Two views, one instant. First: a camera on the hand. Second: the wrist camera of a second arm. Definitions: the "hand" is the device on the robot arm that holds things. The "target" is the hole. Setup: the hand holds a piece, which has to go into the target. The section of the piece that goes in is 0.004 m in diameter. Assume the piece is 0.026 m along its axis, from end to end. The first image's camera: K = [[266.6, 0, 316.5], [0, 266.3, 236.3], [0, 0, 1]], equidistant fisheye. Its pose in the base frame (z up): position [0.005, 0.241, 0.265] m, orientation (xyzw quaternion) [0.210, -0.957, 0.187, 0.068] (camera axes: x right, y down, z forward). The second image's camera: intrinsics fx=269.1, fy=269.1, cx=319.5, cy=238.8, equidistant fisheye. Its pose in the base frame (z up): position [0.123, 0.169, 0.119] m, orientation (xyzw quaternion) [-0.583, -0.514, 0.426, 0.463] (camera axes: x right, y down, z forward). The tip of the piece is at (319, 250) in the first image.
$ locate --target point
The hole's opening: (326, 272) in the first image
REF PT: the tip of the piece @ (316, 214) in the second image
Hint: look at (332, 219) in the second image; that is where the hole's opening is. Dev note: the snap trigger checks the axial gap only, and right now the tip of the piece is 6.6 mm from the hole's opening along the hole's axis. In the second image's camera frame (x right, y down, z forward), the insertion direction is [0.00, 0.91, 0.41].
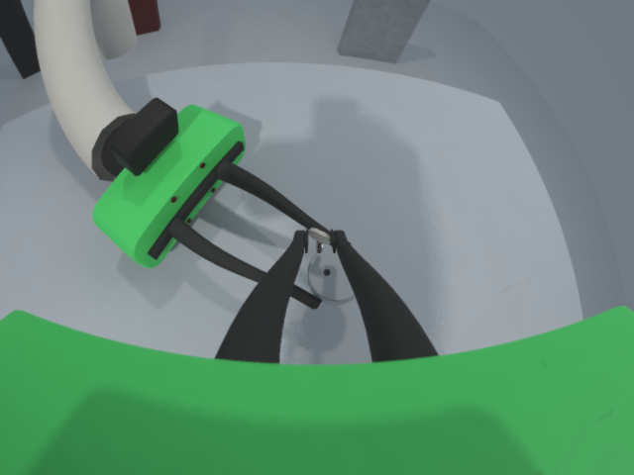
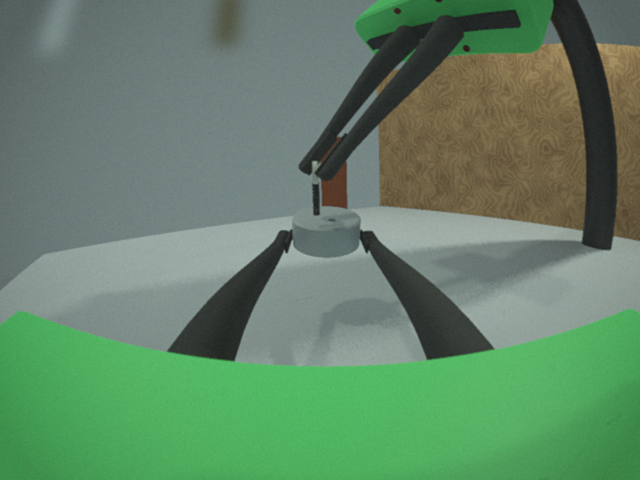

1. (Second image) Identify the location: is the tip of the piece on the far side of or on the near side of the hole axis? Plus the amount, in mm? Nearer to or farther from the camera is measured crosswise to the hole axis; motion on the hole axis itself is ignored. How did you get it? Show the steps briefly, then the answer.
The second image: tip at (316, 214), hole at (332, 219)
The first image: tip at (319, 250), hole at (326, 272)
Let g be the gap along the axis, d the offset away from the second image's camera, and s the offset to the right in the second image
s ≈ -8.4 mm
In the second image it looks 2.5 mm out along the axis: 0.94 g + 0.35 d + 0.01 s = 2.5
In the first image it looks -6.9 mm across the axis (right is positive): 0.94 d - 0.35 s = -6.9
Solving: g = 6.6 mm, d = -10.5 mm
Final answer: near side, 10.5 mm
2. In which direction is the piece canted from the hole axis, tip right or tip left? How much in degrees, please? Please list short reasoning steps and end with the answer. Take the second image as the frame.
Tip at (316, 214)
20 mm back along its center line: (315, 175)
If it were straight, that would be at (316, 175)
The difference has a component of 1.0 px left
At about 2.11 px/mm, that's 1.0 / 2.11 = 0.5 mm
Its back end leans asin(0.5 / 20) = 1° that way, so its tip points right
Final answer: right, 1 degree
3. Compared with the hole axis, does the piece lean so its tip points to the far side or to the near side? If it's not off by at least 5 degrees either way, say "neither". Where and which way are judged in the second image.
neither
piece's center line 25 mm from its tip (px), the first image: (319, 233)
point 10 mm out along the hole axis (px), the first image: (327, 267)
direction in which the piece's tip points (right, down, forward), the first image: [0.00, 0.44, 0.90]
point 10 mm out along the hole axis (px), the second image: (332, 202)
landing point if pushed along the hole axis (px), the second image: (316, 226)
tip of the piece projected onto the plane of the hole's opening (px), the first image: (319, 254)
